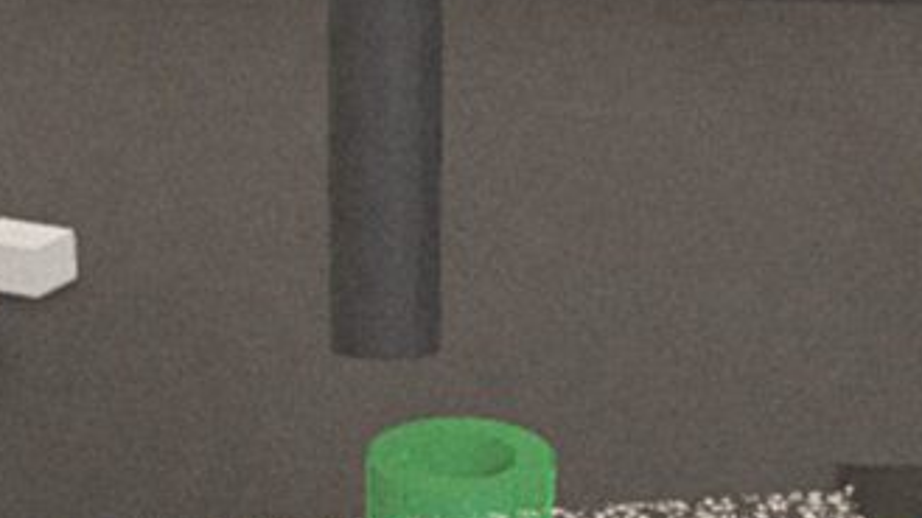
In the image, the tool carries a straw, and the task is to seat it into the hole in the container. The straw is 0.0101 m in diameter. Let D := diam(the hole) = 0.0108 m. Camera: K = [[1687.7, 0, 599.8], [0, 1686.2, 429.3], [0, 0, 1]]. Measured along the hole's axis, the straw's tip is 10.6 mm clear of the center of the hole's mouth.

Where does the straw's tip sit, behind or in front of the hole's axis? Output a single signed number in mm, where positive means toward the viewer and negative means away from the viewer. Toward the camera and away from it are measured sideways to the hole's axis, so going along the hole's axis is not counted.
0.3

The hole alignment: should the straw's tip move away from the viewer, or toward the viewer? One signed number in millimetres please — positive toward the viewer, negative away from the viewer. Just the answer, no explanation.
-0.3

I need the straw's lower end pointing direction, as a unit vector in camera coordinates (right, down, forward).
[-0.03, 0.97, 0.23]

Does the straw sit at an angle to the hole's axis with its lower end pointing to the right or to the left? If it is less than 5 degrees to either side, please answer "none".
none

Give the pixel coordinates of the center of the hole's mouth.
[461, 454]

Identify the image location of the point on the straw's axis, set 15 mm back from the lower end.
[385, 185]

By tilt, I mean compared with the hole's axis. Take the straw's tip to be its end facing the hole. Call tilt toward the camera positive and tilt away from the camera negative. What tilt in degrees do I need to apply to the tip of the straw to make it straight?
-10°

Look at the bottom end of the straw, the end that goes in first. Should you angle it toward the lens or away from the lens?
away

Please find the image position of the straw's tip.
[385, 349]

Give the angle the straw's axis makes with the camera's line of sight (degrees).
79

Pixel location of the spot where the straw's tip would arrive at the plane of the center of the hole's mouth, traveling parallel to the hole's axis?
[384, 454]

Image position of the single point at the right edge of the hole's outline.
[518, 455]

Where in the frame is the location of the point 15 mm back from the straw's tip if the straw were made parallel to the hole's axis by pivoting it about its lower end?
[387, 190]

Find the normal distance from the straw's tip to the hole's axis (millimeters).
7.3
